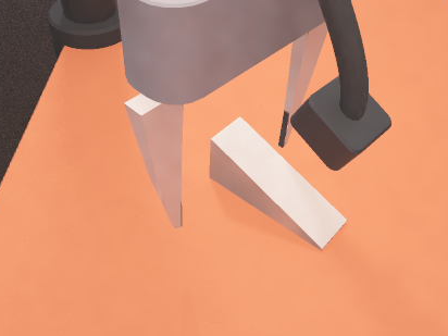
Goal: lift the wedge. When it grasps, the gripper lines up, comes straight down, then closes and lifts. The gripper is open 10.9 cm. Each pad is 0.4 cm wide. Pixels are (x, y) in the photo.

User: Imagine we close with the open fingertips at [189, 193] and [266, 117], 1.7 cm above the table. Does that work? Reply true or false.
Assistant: true
